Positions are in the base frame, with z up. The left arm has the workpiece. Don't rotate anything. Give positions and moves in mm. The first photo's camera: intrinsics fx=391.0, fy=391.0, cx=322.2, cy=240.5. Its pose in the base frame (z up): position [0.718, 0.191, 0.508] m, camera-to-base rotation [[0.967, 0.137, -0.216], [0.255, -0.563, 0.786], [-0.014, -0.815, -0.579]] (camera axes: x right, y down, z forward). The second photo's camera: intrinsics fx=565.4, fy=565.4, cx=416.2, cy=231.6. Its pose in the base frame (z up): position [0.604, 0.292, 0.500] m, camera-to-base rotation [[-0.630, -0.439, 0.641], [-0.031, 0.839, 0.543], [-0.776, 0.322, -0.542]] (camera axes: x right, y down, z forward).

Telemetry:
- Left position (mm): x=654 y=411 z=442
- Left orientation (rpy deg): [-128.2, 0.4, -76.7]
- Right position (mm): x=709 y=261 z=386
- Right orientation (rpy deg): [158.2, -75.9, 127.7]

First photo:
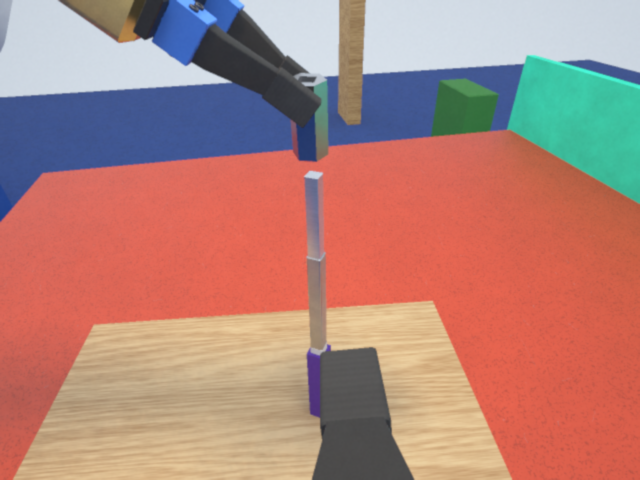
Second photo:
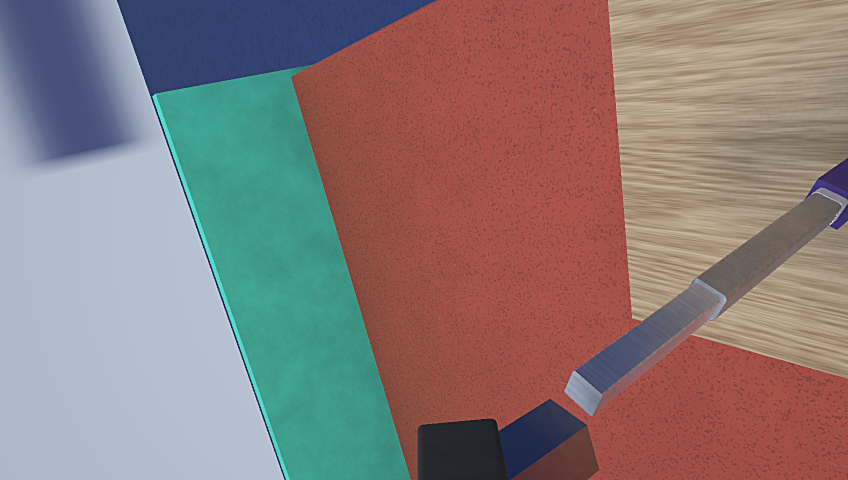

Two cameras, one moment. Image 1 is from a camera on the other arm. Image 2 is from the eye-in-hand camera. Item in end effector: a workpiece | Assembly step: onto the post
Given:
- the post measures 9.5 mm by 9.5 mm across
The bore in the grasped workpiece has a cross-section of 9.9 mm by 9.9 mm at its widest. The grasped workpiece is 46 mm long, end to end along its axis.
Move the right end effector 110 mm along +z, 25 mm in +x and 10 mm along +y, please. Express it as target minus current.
x=25 y=10 z=110
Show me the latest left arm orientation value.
[-128.2, 0.4, -76.7]
